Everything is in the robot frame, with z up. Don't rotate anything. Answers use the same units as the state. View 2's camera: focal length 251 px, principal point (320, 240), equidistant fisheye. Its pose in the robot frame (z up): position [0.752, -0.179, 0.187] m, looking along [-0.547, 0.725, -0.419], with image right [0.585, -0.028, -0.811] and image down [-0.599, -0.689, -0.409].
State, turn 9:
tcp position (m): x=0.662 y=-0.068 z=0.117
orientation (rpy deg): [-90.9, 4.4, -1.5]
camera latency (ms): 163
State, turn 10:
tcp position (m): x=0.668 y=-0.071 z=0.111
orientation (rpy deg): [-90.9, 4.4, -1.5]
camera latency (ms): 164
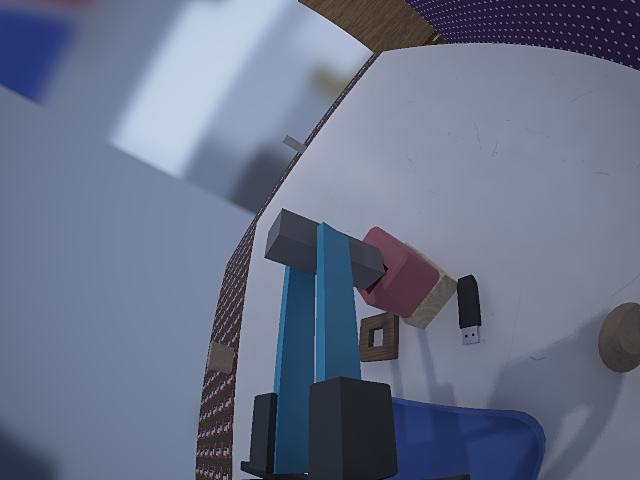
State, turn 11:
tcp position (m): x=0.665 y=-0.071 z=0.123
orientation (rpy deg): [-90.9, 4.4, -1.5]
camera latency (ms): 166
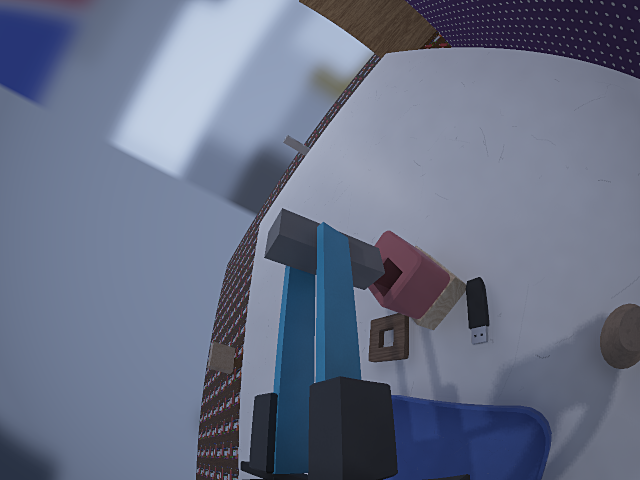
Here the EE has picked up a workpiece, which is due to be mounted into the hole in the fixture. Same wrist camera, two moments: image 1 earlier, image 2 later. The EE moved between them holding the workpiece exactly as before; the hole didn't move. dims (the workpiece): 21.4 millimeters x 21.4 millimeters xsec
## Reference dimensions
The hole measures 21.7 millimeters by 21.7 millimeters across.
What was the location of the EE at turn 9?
x=0.662 y=-0.068 z=0.117
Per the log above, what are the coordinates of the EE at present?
x=0.665 y=-0.071 z=0.123
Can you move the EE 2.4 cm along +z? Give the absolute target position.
x=0.665 y=-0.071 z=0.147
